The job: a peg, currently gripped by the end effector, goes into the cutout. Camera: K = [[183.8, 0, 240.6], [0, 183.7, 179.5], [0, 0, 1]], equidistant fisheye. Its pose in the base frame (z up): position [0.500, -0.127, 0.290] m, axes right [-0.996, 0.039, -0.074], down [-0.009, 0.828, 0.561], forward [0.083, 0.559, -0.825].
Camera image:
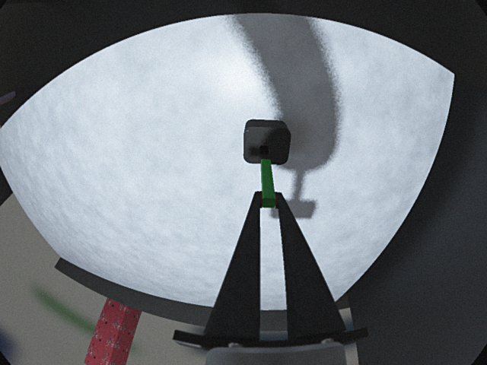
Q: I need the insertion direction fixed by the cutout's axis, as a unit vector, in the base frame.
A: [0.00, 0.00, -1.00]
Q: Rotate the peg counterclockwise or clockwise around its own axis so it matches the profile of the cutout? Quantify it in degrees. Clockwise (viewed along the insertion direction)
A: Can't tell exactly from this view: probably between 9.0° clockwise and 22.0° counterclockwise. I'd look again from closer, or from another side.
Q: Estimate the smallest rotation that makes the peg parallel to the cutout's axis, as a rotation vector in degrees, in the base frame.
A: [0, 0, 0]
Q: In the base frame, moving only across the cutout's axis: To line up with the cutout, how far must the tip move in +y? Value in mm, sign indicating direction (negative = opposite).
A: 0.0
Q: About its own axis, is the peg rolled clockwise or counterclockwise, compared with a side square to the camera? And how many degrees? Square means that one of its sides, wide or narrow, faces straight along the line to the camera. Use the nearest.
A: Hard to tell from this view: probably between 31.0° clockwise and 0.0°. I'd look again from closer, or from another side.
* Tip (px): [265, 163]
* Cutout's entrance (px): [264, 150]
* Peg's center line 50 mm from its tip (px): [267, 189]
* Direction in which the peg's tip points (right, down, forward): [0.07, -0.56, 0.83]
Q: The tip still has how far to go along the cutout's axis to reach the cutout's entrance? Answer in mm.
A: Hard to tell from this far: probably 17 to 43 mm. A closer look would settle it.
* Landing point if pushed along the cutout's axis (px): [264, 150]
